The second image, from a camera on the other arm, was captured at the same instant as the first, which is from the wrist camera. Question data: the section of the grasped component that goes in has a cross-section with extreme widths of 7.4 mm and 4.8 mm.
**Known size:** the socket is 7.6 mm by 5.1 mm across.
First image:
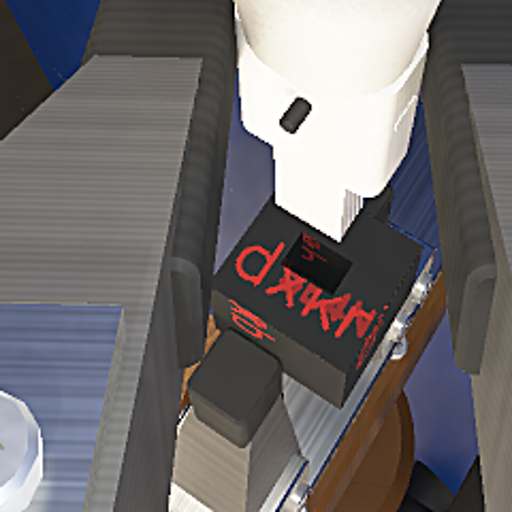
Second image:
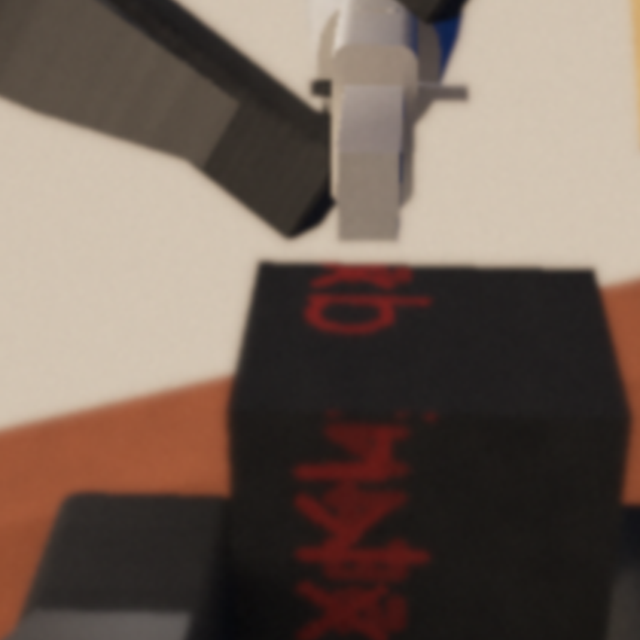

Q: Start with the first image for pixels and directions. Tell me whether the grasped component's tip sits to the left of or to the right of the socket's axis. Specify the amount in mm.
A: 0.0 mm
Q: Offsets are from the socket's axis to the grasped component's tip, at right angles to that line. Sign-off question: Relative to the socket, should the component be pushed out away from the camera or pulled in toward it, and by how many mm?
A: Out away from the camera, 4.7 mm
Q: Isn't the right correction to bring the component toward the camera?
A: No
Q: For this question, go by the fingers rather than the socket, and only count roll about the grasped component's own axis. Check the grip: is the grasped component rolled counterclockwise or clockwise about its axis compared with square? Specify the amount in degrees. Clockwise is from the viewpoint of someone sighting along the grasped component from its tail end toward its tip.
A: clockwise, 31°
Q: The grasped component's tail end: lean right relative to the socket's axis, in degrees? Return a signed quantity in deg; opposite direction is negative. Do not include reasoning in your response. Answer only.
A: 0
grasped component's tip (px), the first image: (320,204)
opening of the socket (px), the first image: (317,263)
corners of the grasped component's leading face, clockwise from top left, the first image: (301,167), (364,204), (339,242), (275,204)
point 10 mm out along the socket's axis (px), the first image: (318,232)
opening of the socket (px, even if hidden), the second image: (425,420)
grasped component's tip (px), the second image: (368,198)
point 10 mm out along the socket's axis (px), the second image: (424,343)
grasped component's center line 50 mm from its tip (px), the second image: (383,15)
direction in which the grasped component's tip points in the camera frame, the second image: [-0.01, 0.54, -0.84]
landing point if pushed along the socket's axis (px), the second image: (355,384)
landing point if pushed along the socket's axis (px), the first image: (314,300)
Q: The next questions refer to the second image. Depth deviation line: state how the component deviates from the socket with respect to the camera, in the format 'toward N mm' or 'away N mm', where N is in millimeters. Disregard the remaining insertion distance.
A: toward 2.3 mm
